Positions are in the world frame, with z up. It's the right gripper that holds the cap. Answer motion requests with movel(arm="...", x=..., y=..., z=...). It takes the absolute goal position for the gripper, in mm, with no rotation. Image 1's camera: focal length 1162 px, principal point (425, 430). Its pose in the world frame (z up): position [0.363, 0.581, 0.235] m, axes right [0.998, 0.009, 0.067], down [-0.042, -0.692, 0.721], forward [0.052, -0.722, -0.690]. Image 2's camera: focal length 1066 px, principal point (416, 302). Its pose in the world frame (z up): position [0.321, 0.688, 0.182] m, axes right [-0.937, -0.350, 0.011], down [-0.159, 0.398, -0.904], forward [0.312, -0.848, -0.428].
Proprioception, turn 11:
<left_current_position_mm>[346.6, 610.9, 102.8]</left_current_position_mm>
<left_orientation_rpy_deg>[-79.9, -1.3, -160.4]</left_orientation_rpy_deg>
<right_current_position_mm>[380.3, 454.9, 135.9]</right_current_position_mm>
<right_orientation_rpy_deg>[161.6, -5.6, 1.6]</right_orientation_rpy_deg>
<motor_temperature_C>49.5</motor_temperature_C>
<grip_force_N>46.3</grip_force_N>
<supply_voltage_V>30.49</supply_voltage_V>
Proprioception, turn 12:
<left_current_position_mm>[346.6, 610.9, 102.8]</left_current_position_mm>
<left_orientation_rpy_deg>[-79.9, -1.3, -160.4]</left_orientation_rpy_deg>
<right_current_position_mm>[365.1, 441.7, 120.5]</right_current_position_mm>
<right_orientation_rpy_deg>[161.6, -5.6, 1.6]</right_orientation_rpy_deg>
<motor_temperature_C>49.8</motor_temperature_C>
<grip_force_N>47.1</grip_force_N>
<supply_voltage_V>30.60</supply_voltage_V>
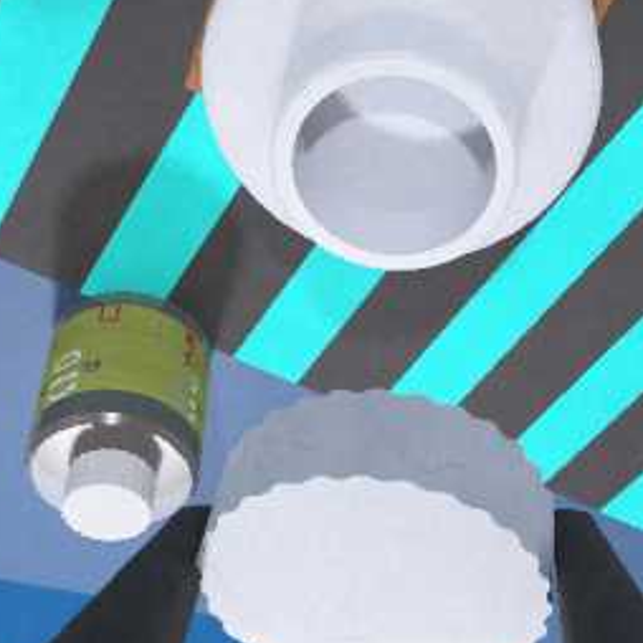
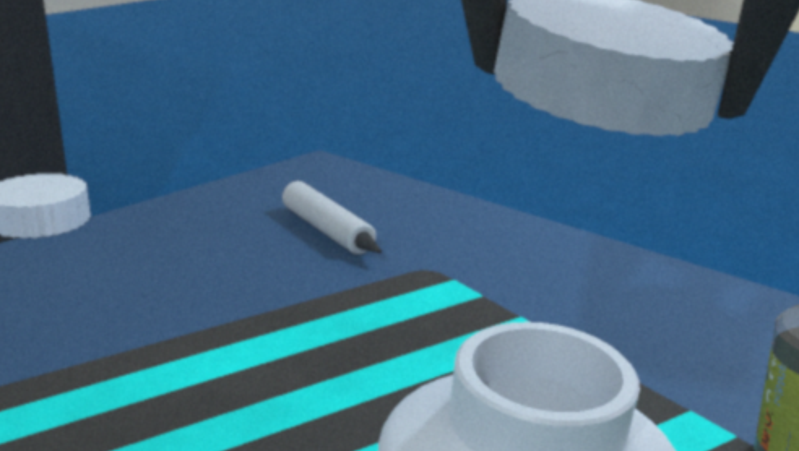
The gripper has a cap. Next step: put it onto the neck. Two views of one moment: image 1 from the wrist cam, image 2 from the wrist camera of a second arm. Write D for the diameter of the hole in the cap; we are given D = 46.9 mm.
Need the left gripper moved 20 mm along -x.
movel(arm="left", x=326.6, y=610.9, z=102.8)
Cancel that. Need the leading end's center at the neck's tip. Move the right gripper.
movel(arm="right", x=369.5, y=459.9, z=55.9)
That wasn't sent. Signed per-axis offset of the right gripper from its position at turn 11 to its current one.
[-15.2, -13.2, -15.4]
